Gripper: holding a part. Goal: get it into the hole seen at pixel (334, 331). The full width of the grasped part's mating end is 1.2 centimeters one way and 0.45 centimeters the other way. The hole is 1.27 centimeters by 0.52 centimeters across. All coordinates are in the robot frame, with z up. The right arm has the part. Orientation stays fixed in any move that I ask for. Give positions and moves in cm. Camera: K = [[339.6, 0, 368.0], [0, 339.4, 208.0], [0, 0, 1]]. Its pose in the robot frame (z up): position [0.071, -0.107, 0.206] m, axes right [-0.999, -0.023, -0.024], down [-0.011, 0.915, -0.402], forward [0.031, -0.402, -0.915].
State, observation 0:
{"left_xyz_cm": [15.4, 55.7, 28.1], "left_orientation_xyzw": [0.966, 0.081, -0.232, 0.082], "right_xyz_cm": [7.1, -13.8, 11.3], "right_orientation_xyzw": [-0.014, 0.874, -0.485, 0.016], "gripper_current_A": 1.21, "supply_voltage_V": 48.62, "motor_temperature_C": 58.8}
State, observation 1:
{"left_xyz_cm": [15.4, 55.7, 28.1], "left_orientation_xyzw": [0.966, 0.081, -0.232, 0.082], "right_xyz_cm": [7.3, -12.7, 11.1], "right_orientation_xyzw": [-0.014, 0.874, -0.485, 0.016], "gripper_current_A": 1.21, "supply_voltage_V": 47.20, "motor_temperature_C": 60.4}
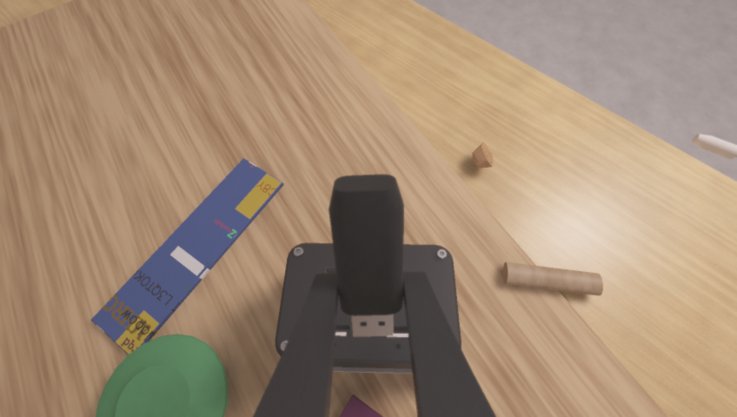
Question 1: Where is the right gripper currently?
[7.3, -12.7, 11.1]
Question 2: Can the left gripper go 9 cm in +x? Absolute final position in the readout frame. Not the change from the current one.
[24.4, 55.7, 28.1]
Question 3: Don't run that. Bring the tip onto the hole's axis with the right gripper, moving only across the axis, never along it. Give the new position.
[9.0, -13.3, 11.1]
